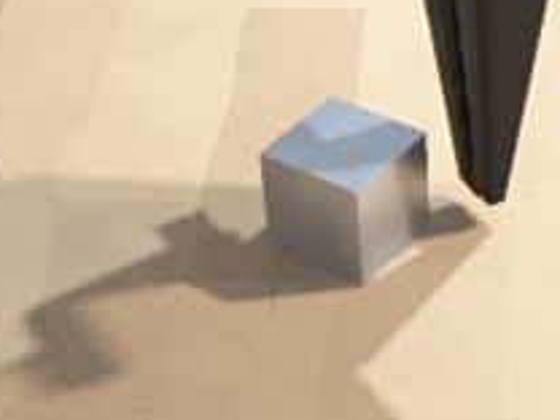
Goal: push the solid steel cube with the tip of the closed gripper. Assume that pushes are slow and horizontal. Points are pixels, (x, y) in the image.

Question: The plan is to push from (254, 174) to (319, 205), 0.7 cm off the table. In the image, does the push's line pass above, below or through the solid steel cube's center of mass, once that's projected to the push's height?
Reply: Through it

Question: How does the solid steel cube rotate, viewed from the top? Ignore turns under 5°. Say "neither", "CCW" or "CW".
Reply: neither
